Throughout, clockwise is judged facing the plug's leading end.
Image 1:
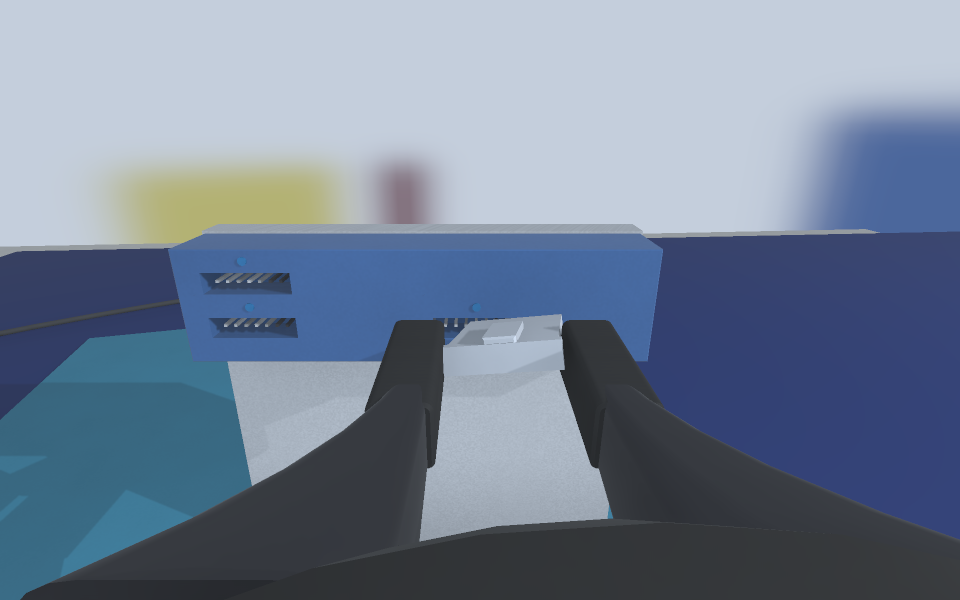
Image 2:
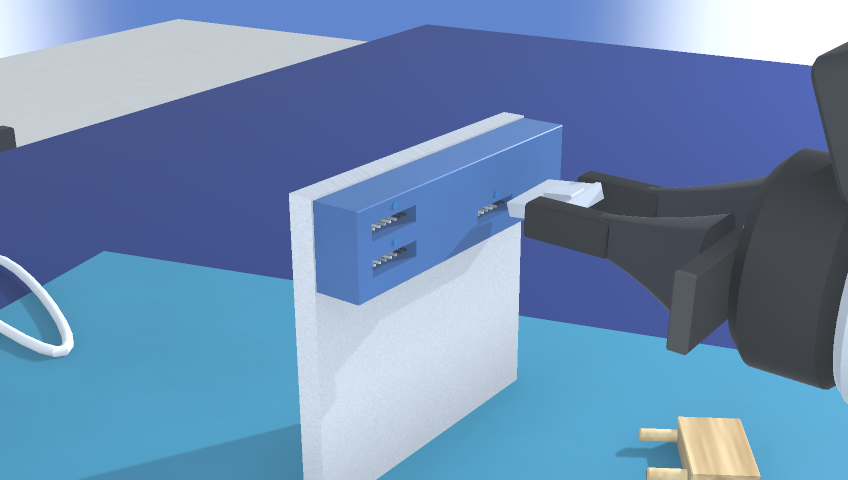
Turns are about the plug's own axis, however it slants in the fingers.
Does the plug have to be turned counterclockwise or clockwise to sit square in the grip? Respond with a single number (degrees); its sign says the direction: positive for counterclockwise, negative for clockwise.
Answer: 8

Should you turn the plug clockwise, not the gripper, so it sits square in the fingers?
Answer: no
